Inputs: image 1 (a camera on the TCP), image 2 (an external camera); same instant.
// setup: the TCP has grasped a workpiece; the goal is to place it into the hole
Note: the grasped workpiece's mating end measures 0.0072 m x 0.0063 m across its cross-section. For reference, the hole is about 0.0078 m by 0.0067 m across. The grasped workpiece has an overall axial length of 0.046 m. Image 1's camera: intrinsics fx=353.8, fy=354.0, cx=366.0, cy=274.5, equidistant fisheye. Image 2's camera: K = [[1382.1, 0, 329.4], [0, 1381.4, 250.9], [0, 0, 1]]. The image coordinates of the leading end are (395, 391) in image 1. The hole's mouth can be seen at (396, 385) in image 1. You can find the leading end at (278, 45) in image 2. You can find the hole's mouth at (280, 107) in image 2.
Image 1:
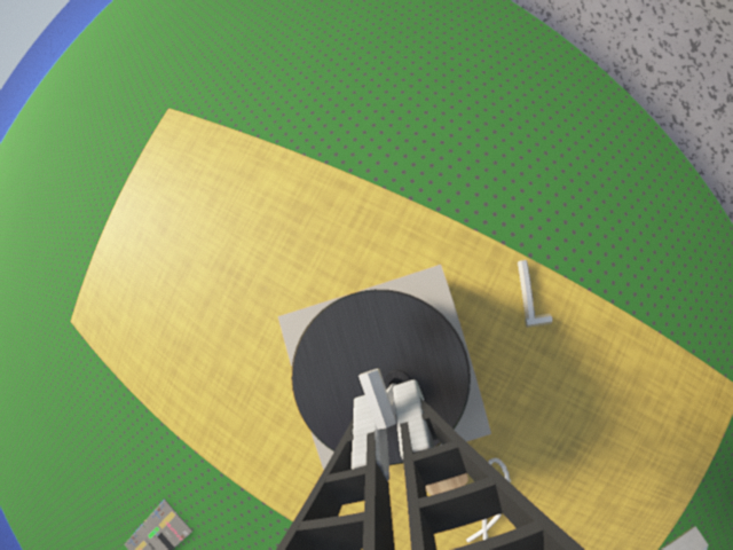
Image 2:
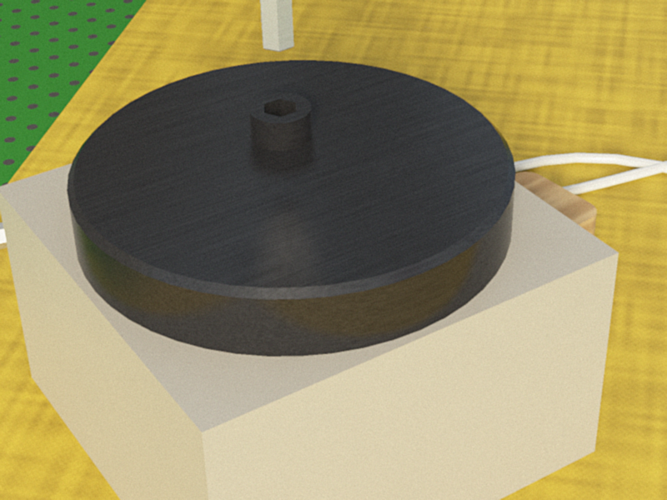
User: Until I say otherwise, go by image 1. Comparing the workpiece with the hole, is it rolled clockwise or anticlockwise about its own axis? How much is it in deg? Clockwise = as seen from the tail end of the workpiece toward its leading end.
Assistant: anticlockwise, 2°

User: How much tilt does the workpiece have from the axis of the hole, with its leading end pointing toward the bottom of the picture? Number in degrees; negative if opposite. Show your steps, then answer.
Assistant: Leading end at (395, 391)
30 mm back along its center line: (387, 406)
If it were straight, that would be at (386, 406)
The difference has a component of 0.4 px toward the top of the picture
At about 2.68 px/mm, that's 0.4 / 2.68 = 0.1 mm
Its tail end leans asin(0.1 / 30) = 0° that way
Answer: 0

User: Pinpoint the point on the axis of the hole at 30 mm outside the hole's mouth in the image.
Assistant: (389, 397)

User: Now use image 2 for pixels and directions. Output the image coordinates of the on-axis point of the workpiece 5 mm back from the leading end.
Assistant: (277, 23)

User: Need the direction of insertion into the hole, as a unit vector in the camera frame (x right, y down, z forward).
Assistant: [0.02, 0.82, 0.57]

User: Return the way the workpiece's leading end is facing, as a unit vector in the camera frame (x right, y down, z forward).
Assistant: [0.03, 0.83, 0.56]

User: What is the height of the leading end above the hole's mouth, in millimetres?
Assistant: 14.2 mm

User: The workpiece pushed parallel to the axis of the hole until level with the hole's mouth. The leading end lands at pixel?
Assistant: (281, 105)

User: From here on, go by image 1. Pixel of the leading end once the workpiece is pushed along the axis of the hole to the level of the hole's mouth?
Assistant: (398, 385)
